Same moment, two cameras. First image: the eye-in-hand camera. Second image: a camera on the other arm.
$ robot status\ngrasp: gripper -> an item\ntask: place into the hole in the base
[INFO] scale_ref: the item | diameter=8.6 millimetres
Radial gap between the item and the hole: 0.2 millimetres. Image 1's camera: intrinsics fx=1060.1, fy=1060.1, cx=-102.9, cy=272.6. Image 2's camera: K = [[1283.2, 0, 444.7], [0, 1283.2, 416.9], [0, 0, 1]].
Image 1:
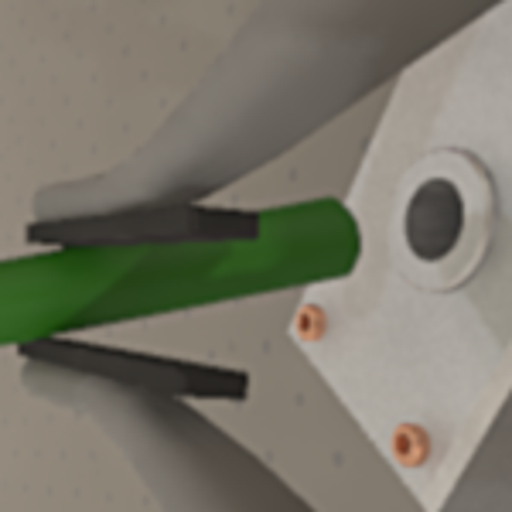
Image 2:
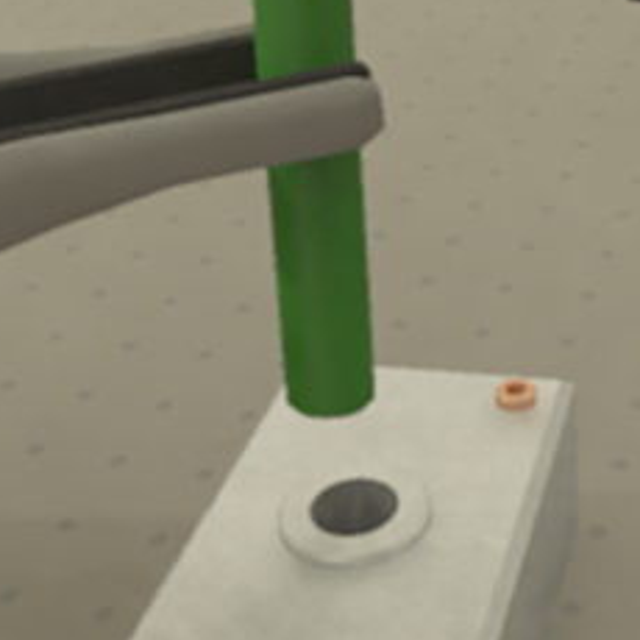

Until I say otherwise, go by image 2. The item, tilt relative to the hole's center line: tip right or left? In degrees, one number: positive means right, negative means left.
-5
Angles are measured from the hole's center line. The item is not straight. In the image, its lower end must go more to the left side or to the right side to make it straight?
right
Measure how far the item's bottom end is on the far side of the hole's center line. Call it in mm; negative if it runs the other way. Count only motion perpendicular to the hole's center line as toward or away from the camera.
+2.4
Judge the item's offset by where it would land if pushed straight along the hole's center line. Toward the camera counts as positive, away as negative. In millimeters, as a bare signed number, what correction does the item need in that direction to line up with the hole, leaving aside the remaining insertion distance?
2.4
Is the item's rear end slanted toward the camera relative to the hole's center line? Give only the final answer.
no
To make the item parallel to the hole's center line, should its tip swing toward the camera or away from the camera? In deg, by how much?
away, 16°
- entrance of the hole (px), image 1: (433, 219)
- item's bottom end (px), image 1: (344, 235)
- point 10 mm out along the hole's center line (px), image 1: (348, 211)
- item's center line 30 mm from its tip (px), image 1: (62, 291)
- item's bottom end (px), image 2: (331, 407)
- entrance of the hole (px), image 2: (354, 506)
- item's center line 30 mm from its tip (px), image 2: (308, 83)
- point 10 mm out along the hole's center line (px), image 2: (340, 425)
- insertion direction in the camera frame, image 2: [0.09, 0.80, 0.59]
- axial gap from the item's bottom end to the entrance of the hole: 10.5 mm
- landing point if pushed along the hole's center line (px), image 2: (346, 492)
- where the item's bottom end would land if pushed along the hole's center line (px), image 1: (432, 243)
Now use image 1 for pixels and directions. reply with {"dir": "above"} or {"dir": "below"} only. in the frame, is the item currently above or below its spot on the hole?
{"dir": "below"}
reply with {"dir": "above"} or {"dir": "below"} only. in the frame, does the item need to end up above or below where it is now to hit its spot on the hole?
{"dir": "above"}
